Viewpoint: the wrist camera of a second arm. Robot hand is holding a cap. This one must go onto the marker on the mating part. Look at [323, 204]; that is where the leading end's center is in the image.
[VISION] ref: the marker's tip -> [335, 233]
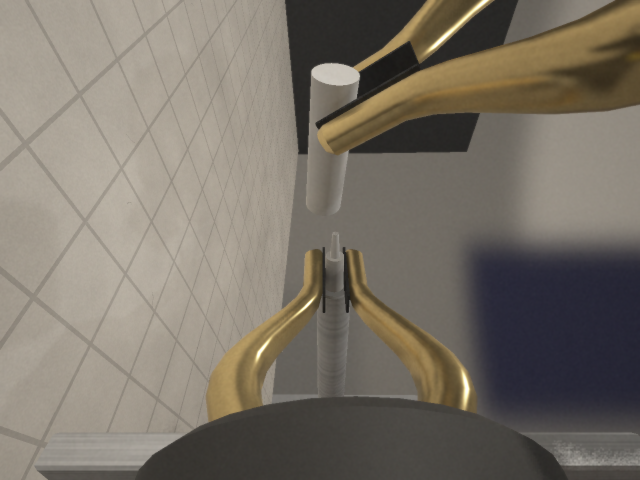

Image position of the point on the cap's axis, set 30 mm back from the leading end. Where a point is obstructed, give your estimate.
[332, 111]
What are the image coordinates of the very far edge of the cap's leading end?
[323, 192]
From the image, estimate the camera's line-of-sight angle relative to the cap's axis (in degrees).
46 deg
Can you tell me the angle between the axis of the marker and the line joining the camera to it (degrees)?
56 deg
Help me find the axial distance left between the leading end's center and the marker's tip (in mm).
8.4 mm
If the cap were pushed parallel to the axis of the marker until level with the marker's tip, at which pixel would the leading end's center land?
[323, 227]
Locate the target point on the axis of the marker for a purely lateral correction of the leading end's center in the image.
[336, 209]
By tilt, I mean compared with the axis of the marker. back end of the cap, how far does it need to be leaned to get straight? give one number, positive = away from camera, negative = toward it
+15°
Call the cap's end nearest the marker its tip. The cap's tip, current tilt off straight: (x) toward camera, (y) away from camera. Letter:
y
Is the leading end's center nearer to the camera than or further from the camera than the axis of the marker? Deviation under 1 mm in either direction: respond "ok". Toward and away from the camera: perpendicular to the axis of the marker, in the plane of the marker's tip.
further
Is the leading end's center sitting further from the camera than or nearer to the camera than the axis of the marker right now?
further
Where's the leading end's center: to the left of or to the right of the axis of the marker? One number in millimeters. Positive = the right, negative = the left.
-3.9
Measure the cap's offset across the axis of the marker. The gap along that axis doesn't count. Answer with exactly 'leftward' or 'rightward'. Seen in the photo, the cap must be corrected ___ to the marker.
rightward
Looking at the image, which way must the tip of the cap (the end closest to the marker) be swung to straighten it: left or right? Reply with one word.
right
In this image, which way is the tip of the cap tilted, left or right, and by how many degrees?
Left, 4 degrees
